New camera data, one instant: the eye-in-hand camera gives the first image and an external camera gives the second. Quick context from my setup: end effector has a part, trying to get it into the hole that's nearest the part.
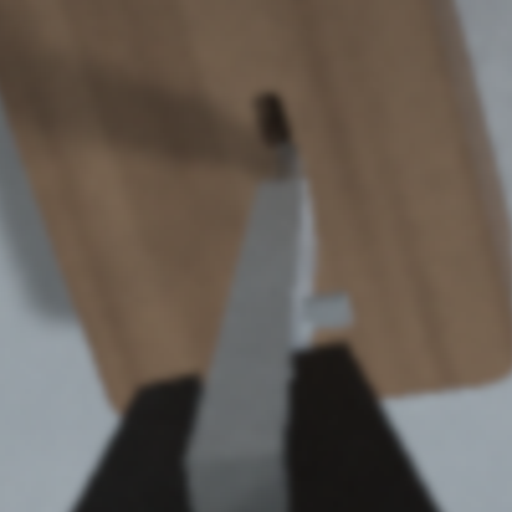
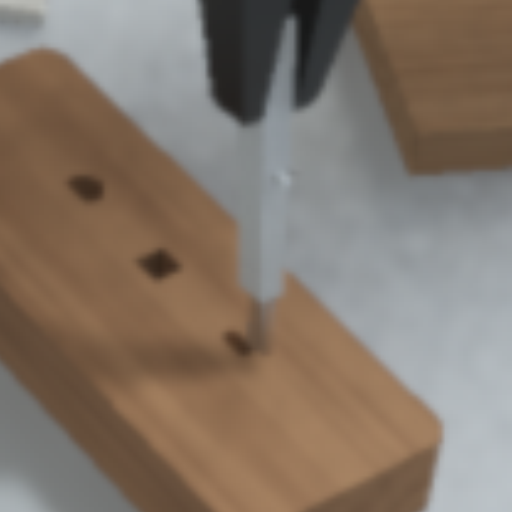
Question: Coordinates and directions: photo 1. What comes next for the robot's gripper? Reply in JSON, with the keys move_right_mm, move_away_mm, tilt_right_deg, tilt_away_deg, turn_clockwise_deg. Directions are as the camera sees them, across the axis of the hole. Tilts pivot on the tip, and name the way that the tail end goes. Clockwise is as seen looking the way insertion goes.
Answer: {"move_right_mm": -2.3, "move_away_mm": -3.2, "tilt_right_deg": 0, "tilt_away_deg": 16, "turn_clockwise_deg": -5}
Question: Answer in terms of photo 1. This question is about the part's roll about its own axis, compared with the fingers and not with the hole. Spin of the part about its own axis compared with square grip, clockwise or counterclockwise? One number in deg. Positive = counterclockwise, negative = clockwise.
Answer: -6
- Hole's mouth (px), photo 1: [272, 120]
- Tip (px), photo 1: [293, 169]
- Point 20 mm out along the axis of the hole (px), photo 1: [248, 279]
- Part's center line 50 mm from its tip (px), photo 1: [247, 490]
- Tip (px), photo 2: [260, 348]
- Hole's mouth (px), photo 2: [237, 343]
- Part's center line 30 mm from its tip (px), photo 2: [263, 163]
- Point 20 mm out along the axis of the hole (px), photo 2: [251, 244]
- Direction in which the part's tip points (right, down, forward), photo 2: [0.01, 0.88, 0.47]
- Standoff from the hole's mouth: 2 mm
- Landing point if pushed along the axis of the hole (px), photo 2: [259, 357]
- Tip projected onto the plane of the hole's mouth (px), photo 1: [294, 156]
